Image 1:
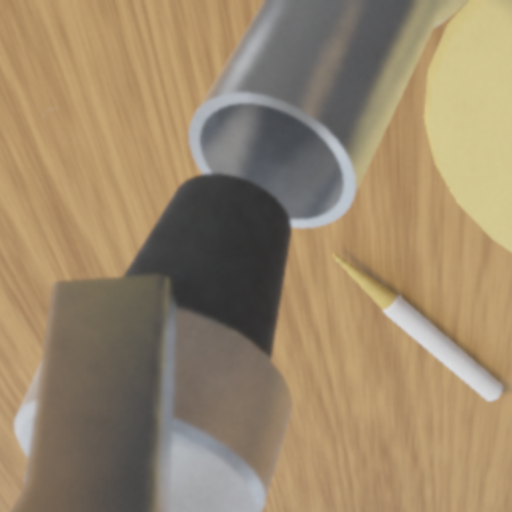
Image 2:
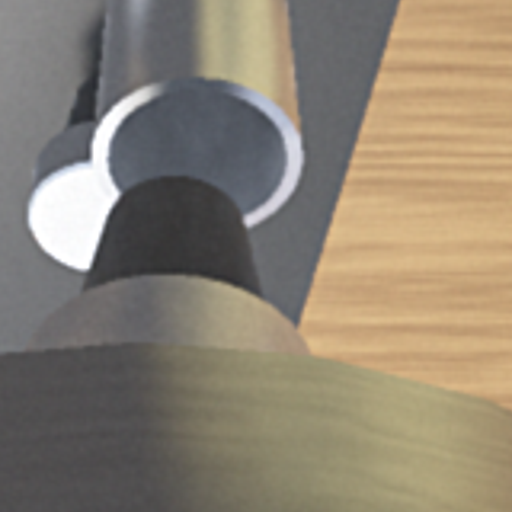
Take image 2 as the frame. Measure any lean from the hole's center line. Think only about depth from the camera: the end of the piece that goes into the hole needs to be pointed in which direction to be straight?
Toward the camera

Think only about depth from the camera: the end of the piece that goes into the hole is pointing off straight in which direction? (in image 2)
Away from the camera

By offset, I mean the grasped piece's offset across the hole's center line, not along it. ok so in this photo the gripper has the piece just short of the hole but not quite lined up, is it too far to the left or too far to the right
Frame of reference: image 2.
too far to the left

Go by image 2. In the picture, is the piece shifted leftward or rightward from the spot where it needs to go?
It's shifted leftward.
